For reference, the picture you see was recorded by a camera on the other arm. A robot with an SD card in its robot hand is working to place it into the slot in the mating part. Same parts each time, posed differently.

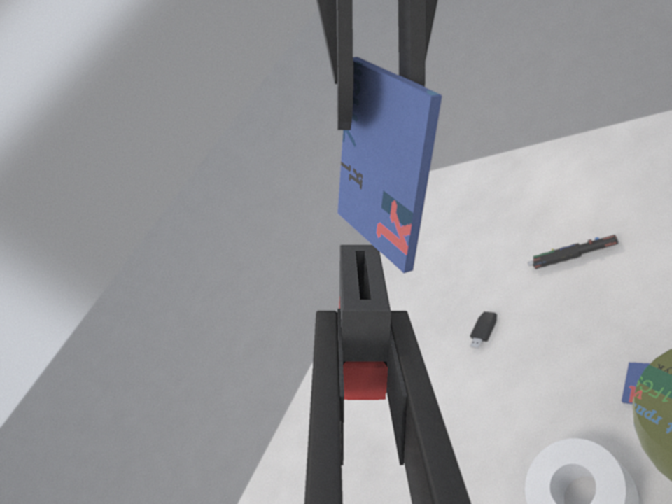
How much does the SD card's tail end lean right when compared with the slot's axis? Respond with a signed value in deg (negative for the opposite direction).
3.4
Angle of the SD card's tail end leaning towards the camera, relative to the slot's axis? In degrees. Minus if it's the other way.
6.4
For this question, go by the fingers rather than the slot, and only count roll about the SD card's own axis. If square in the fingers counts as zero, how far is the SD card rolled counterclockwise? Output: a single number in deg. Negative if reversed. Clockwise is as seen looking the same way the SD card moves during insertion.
28.8
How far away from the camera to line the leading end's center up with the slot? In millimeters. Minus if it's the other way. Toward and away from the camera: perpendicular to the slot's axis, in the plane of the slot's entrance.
18.5

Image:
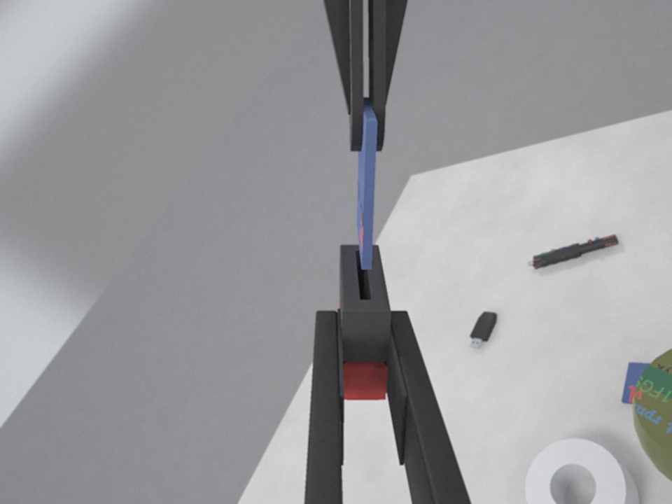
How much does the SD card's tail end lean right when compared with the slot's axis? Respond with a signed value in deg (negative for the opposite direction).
0.0
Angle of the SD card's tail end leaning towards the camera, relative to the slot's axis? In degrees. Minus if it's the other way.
0.0
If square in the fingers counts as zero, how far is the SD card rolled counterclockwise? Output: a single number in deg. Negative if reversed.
0.0
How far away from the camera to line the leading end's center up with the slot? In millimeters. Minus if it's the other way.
0.0

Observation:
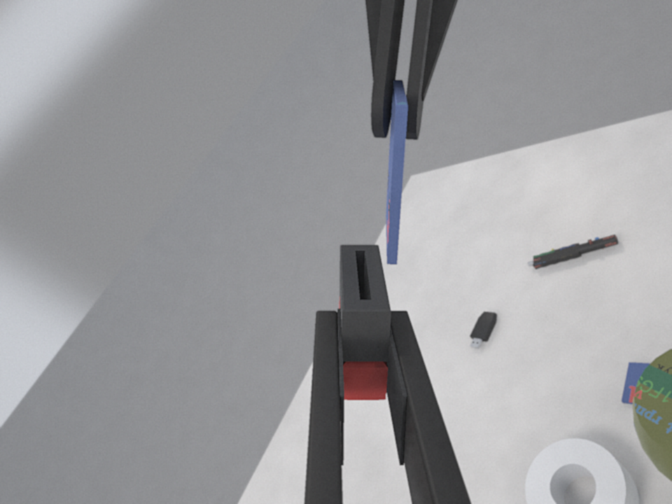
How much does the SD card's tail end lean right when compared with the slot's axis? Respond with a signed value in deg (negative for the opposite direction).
0.2
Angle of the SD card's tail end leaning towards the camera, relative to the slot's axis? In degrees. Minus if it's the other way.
1.5
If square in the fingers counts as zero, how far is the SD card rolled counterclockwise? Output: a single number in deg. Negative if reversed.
8.8
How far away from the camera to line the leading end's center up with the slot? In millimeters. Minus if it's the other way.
5.0

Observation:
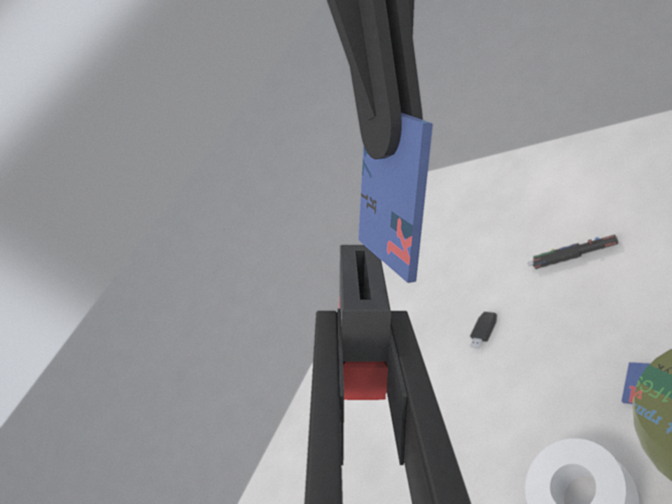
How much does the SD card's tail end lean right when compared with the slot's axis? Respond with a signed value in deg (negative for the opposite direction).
1.4
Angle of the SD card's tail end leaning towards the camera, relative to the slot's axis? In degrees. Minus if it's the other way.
-3.3
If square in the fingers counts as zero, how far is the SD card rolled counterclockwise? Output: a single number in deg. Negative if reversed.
0.0
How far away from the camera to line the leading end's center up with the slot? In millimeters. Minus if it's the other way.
7.5

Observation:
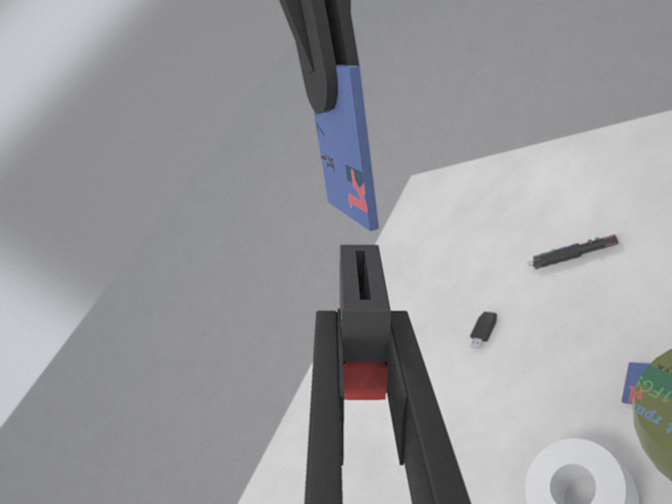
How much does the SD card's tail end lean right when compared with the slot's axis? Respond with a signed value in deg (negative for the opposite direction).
-8.6
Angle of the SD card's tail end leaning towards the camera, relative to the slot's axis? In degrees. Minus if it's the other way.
-2.5
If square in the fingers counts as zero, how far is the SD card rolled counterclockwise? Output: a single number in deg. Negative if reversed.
0.5
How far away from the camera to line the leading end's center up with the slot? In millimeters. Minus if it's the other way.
2.8

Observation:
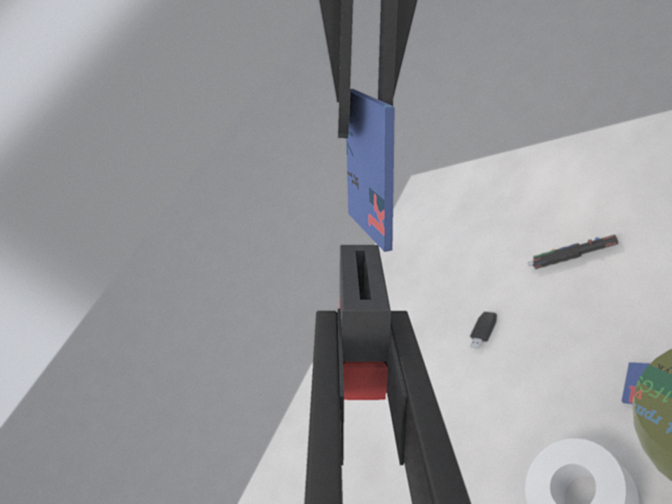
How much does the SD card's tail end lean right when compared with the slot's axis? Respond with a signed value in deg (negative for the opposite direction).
-2.2
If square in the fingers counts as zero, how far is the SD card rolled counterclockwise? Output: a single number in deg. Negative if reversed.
19.1
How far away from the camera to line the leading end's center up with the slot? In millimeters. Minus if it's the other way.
-5.5

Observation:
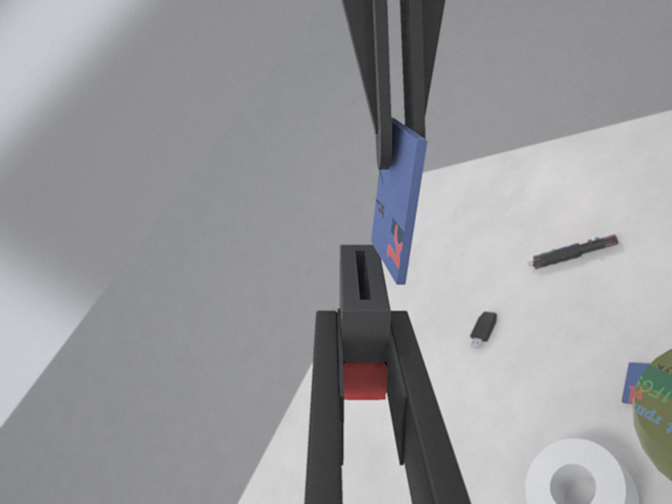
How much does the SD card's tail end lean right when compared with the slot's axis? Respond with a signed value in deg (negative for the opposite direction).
4.3
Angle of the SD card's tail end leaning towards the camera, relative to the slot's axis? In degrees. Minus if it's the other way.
-3.1
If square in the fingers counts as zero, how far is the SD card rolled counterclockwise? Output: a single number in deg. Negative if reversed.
9.6
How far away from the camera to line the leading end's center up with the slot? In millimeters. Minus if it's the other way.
-0.8

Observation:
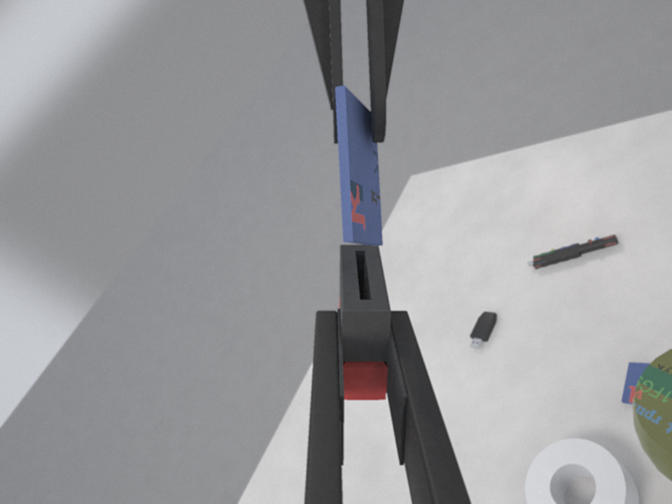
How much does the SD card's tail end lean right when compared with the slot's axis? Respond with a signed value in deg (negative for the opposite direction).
-4.8
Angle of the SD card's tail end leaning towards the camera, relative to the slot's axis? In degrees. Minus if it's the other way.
-28.8
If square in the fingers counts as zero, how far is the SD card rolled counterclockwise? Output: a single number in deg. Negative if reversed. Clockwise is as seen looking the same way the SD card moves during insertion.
-19.4
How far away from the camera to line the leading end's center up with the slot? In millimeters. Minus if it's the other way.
5.9
